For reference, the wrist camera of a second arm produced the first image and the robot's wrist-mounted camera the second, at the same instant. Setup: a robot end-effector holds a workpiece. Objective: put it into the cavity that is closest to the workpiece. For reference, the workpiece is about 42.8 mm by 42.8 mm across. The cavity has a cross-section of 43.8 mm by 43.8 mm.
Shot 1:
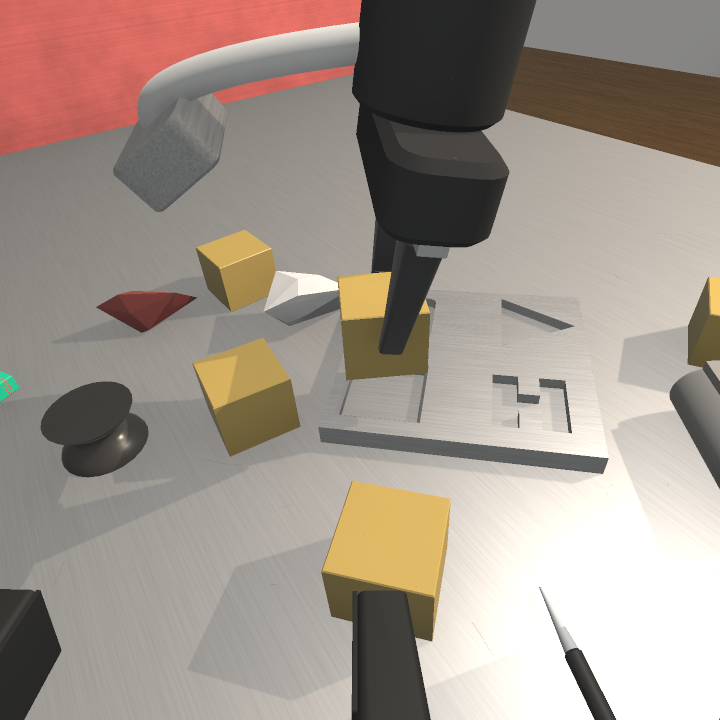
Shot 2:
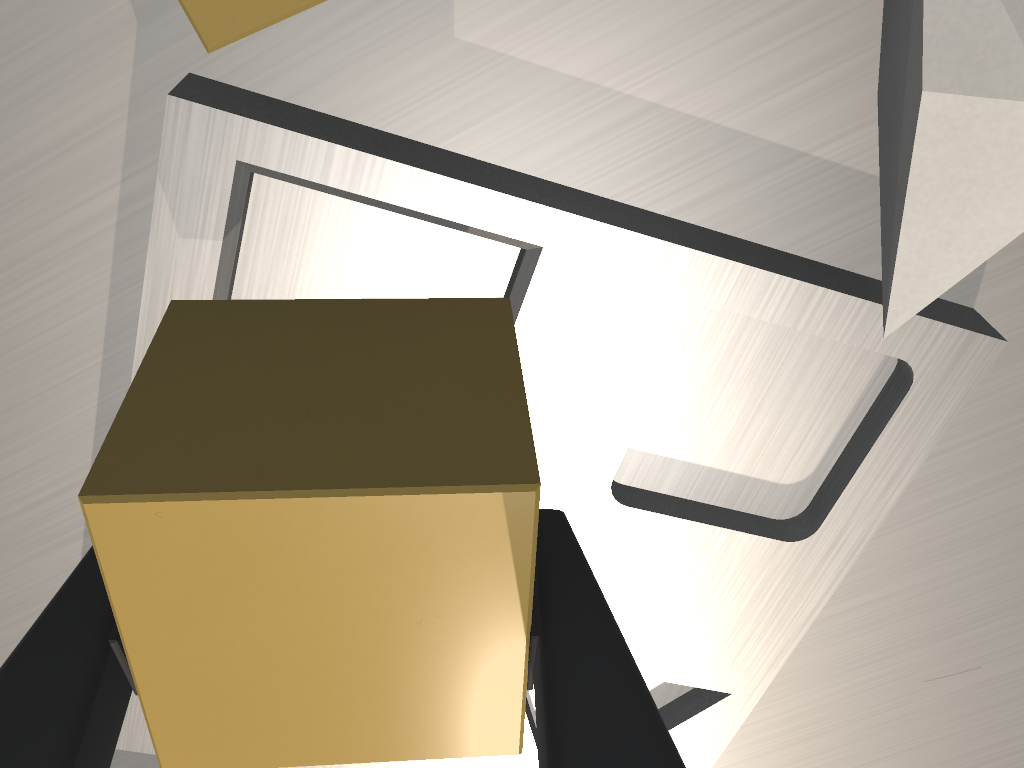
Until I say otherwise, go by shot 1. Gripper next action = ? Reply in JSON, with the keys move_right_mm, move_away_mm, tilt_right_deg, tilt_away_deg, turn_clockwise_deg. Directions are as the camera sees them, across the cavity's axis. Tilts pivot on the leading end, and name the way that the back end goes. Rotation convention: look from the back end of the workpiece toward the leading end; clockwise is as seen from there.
{"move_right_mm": -0.4, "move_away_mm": -1.5, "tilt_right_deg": -1, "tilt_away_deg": -2, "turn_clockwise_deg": 16}
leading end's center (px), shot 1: [382, 352]
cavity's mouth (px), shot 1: [383, 388]
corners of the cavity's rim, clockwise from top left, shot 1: [354, 361], [425, 367], [416, 419], [338, 412]
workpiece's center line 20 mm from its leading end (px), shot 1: [381, 322]
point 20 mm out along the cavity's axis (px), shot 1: [382, 362]
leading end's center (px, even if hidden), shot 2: [353, 430]
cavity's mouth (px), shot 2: [359, 336]
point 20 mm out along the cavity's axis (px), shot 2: [347, 403]
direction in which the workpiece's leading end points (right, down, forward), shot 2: [-0.09, -0.56, 0.83]
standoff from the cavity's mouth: 26 mm
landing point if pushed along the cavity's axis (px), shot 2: [368, 339]
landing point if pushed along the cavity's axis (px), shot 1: [384, 387]

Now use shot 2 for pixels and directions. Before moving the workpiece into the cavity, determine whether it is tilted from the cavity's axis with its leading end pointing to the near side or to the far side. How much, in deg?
1° to the near side
